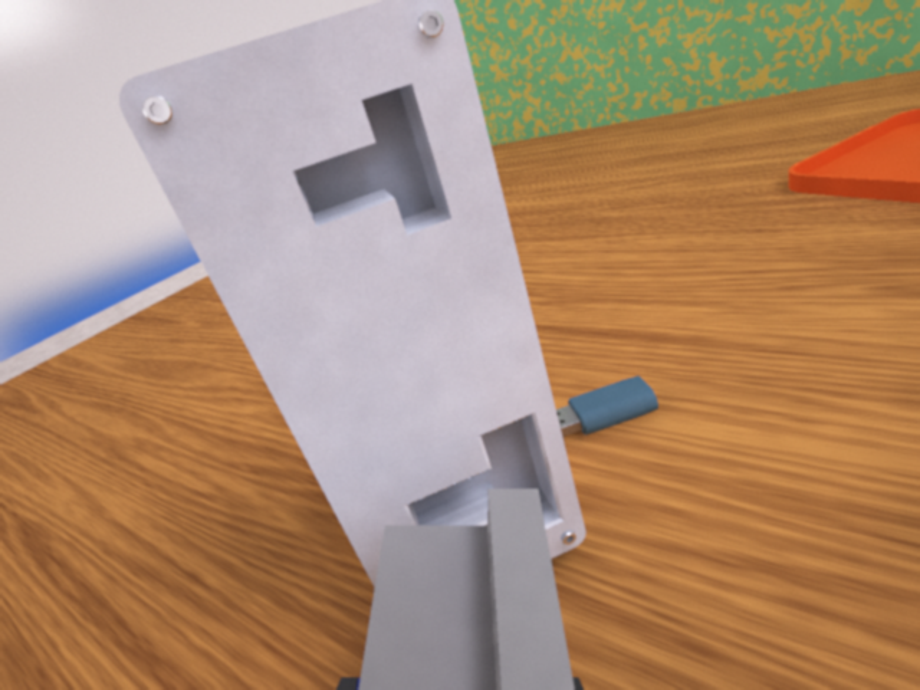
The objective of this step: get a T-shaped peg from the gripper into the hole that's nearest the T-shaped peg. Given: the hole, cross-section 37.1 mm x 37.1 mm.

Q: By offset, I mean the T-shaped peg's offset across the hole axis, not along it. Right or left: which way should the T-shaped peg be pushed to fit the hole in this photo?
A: It should be pushed to the right.
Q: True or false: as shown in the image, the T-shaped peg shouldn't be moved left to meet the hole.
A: True
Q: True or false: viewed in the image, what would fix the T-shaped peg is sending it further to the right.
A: True
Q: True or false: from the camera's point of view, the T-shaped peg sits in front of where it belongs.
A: True
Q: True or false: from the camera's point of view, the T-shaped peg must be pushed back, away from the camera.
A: True
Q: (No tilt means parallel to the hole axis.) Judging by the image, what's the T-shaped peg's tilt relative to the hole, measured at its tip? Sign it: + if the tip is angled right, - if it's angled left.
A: 17°
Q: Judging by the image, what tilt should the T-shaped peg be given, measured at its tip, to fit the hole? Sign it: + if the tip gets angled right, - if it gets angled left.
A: -17°
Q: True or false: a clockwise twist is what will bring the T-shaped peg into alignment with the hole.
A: False
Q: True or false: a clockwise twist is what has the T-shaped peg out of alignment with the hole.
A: True
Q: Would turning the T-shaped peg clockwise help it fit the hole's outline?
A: No.
